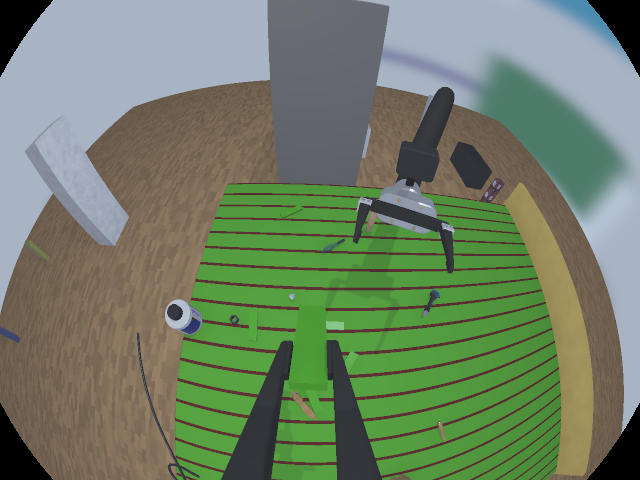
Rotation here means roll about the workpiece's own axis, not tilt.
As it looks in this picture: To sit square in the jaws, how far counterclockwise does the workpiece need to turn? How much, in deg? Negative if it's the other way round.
5
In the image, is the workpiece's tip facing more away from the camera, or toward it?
away
